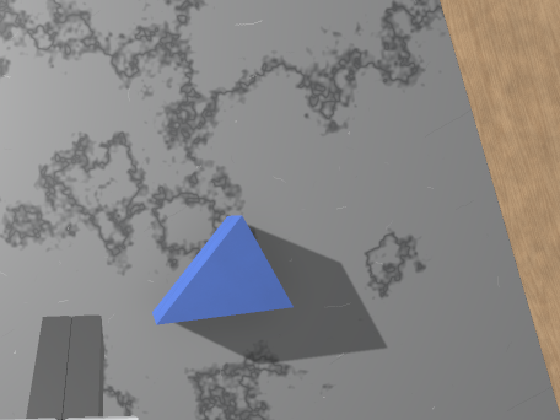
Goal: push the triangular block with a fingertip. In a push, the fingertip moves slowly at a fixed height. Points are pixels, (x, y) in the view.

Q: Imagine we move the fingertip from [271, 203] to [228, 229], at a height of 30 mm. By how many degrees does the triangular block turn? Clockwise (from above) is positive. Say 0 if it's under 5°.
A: -29
